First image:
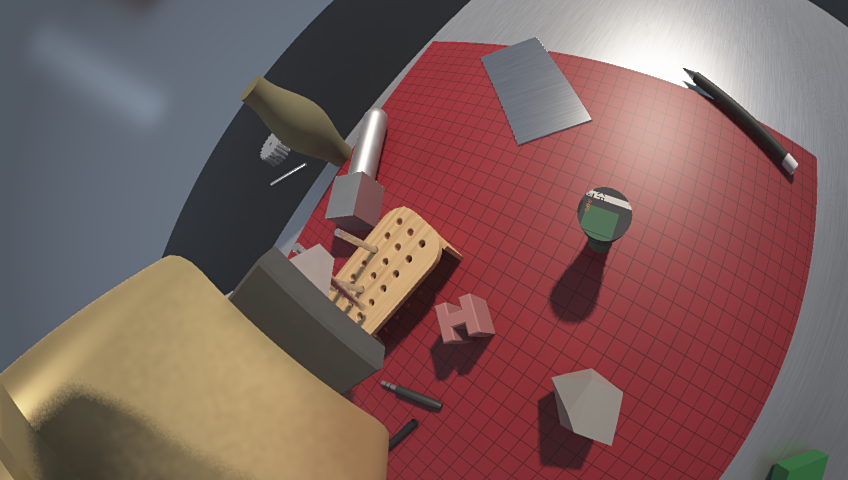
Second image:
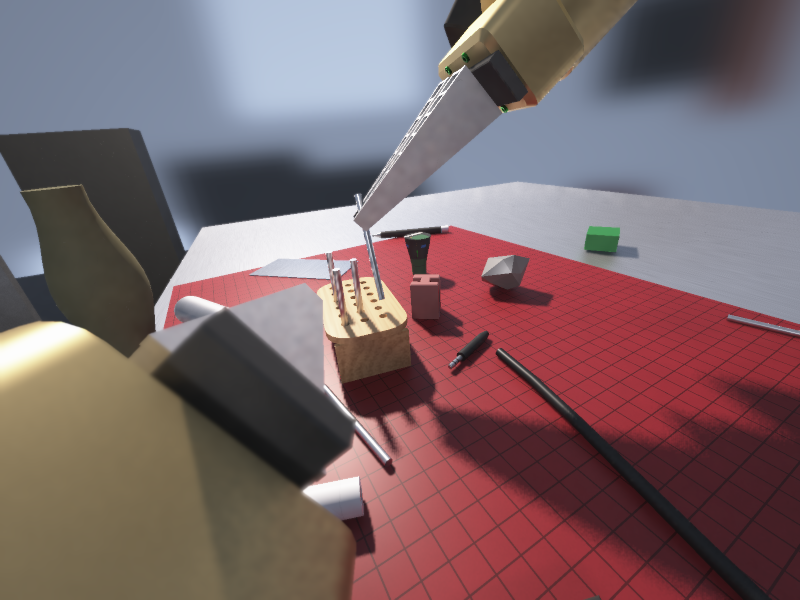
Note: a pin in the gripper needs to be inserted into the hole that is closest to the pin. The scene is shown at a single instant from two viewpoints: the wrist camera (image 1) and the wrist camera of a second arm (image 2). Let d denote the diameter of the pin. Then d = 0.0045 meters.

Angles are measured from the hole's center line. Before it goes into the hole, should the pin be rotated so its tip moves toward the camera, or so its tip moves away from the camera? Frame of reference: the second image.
It should be rotated so its tip moves away from the camera.
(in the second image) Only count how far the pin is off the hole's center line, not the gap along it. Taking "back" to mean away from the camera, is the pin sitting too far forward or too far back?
too far forward
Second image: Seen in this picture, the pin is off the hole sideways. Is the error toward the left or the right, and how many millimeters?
Toward the right, 3.2 mm
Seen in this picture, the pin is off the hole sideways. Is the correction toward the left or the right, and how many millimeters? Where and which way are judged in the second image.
Toward the left, 3.2 mm
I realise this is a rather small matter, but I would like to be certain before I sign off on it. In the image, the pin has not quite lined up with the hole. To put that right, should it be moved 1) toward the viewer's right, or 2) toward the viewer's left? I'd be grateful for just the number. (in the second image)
2
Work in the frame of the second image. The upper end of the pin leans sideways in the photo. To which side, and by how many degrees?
Left, 7°
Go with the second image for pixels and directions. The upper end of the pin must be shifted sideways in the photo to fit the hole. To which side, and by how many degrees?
Right, 7°
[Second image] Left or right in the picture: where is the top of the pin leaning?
Left
